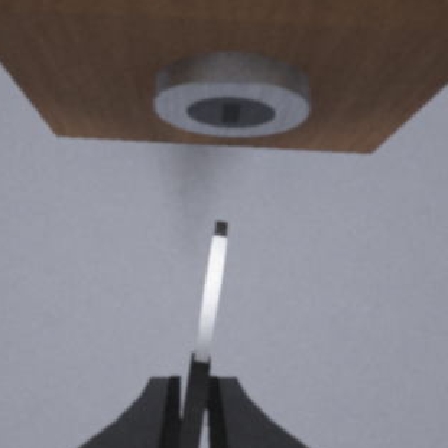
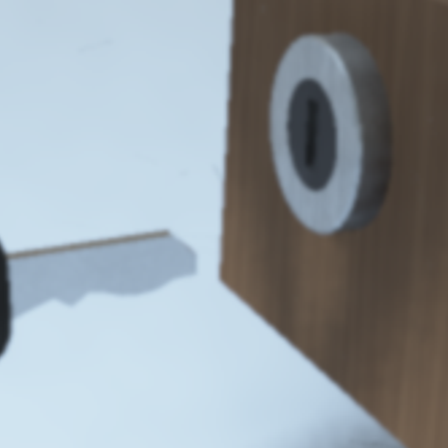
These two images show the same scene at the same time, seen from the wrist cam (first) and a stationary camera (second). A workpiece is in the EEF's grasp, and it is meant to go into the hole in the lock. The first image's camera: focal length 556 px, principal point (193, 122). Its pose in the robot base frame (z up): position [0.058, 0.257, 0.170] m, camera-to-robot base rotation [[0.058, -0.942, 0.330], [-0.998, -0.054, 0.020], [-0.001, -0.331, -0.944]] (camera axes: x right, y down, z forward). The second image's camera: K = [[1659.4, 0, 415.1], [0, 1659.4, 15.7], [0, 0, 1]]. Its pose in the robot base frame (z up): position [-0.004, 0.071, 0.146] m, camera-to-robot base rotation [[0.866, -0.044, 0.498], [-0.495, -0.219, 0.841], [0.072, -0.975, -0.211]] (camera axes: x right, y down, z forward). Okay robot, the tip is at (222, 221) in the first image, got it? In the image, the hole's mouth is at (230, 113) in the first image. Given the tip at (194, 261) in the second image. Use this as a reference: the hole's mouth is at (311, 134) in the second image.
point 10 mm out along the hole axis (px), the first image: (228, 172)
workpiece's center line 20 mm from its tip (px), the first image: (204, 338)
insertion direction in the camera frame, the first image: [0.06, -0.94, 0.33]
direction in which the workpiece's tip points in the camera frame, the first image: [0.17, -0.95, 0.25]
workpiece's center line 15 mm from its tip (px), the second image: (75, 279)
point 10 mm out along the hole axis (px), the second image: (239, 140)
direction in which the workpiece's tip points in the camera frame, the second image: [0.92, -0.09, 0.38]
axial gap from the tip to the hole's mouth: 15 mm
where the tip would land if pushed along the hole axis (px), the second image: (304, 247)
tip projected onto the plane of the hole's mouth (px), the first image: (225, 141)
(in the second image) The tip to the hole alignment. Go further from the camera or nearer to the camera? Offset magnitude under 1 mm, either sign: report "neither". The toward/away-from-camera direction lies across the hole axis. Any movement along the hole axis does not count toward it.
nearer
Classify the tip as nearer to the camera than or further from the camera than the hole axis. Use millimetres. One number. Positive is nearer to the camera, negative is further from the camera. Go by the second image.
-5
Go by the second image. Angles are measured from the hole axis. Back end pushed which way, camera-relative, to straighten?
Toward the camera.
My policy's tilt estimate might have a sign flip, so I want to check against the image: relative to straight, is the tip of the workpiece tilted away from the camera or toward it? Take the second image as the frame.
The tip is tilted toward the camera.
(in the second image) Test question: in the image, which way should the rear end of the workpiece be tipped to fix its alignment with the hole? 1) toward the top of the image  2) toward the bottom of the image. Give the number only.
1
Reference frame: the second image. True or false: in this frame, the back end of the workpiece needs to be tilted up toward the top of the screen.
True
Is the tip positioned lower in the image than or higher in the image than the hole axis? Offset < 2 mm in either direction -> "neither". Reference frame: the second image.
lower
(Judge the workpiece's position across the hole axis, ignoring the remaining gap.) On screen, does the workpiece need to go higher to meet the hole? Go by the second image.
Yes
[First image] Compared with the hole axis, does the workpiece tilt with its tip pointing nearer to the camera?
yes
